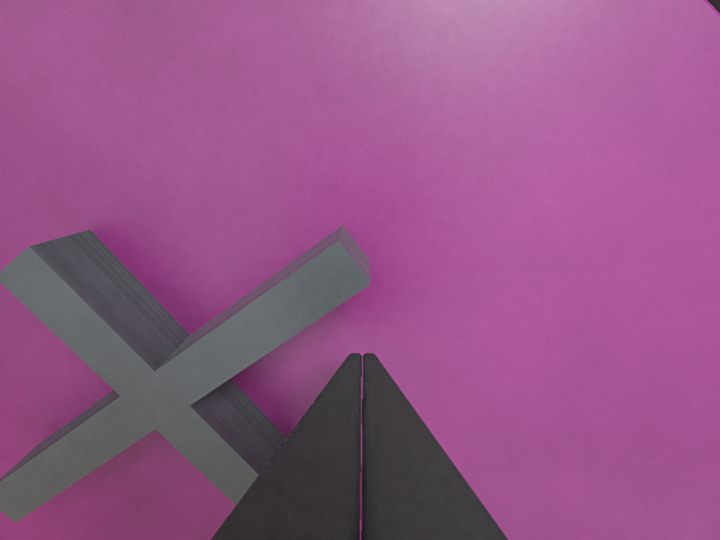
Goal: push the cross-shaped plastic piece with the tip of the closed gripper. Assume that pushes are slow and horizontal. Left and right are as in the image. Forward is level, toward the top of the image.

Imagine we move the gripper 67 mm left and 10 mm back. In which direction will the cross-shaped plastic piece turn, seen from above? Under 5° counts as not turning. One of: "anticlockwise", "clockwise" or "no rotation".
no rotation

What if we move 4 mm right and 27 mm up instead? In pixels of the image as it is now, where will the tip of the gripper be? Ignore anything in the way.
(378, 418)

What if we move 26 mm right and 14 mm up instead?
(455, 389)

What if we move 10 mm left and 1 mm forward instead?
(328, 356)
